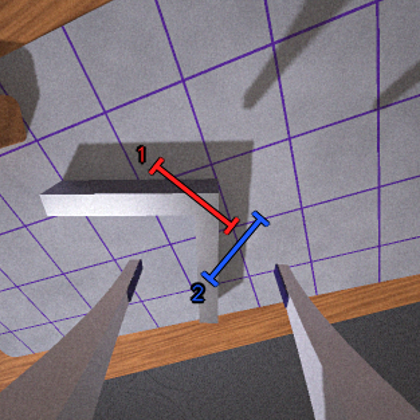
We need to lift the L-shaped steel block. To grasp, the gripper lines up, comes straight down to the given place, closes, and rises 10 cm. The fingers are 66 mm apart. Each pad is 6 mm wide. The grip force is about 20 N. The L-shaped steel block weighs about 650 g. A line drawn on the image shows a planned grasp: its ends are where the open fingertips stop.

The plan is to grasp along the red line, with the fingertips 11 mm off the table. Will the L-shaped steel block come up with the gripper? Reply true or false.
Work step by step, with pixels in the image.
Open fingertips: (156, 166) and (231, 225)
Way in: clear.
The fingers overlap it by 14 mm from their tips.
They meet a corner or a slope.
That's too steep for friction to hold.
Answer: false
